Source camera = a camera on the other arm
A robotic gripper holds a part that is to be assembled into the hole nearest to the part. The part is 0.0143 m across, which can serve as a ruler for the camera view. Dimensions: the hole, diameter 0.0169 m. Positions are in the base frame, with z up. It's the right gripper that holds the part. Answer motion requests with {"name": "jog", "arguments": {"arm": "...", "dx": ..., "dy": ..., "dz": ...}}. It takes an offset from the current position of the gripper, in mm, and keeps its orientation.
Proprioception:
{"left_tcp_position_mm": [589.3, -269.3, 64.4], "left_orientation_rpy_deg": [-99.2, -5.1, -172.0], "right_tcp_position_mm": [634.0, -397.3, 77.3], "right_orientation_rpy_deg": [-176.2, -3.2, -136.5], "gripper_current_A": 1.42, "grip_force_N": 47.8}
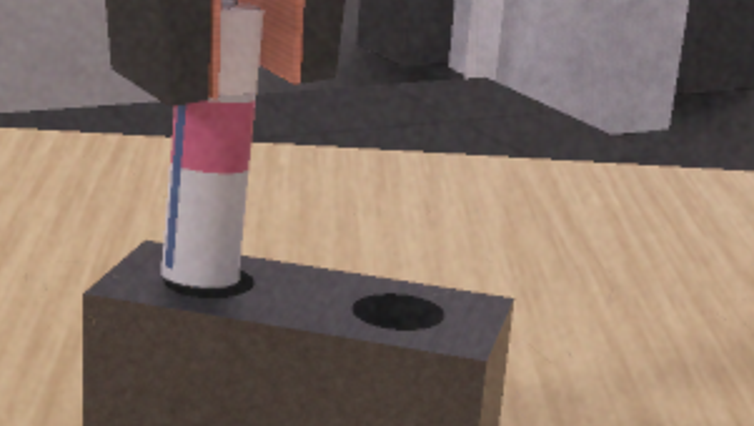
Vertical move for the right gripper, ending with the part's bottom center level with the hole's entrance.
{"name": "jog", "arguments": {"arm": "right", "dx": 0.0, "dy": 0.0, "dz": -1.0}}
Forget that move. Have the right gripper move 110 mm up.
{"name": "jog", "arguments": {"arm": "right", "dx": 0.0, "dy": 0.0, "dz": 110.0}}
